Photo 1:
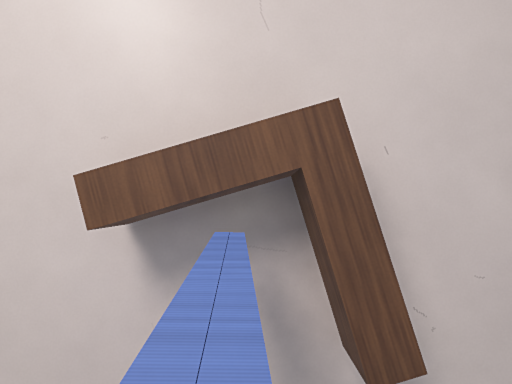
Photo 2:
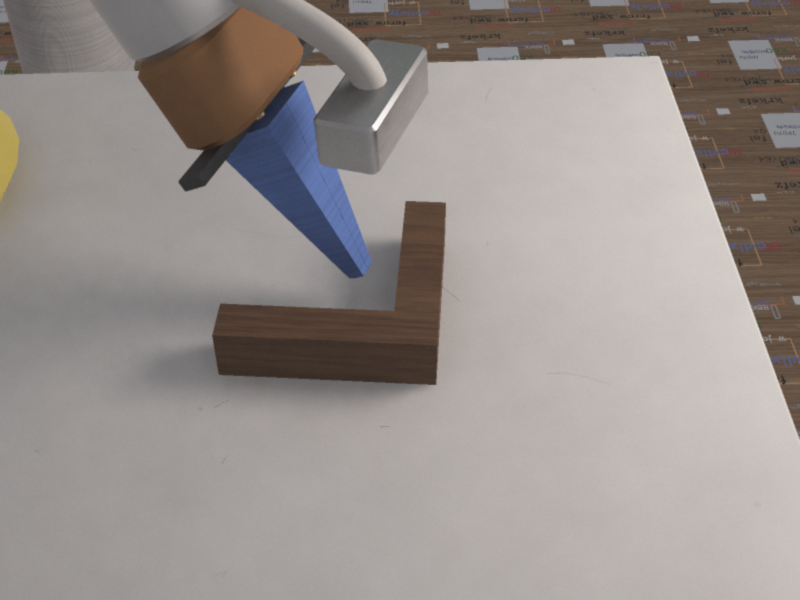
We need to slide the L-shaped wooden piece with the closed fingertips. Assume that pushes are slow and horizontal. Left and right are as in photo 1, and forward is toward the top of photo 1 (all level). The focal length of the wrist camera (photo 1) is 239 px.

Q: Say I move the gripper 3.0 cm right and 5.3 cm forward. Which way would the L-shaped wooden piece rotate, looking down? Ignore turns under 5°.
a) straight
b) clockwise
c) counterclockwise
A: b

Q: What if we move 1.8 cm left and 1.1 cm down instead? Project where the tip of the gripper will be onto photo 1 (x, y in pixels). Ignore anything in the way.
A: (192, 235)

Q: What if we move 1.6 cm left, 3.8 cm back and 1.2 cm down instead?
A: (196, 323)

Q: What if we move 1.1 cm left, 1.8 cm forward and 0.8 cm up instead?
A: (198, 191)

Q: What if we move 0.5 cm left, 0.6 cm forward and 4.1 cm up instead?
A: (188, 236)
